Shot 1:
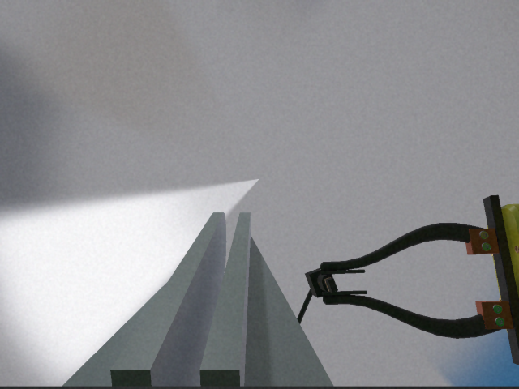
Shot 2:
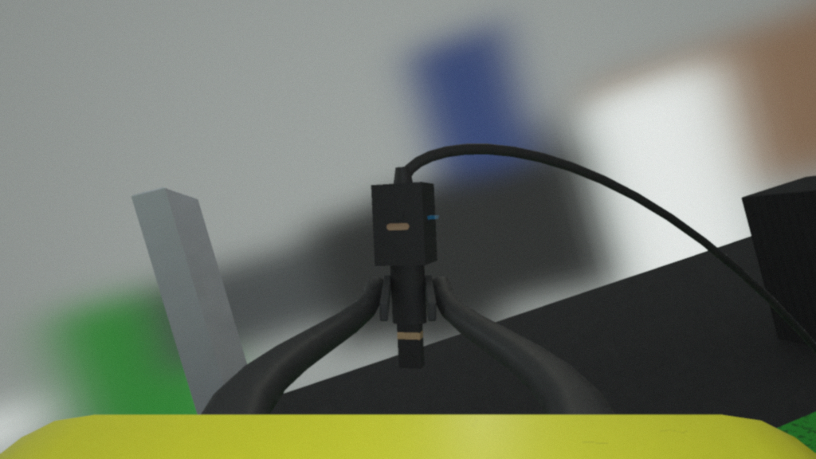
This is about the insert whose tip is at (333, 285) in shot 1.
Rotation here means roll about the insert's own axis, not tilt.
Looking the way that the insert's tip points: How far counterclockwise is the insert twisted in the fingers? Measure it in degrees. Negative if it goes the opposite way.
-18
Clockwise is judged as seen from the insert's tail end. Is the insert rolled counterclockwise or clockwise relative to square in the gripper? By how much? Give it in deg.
18 deg clockwise
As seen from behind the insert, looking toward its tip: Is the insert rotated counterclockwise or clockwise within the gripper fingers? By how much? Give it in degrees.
18 deg clockwise
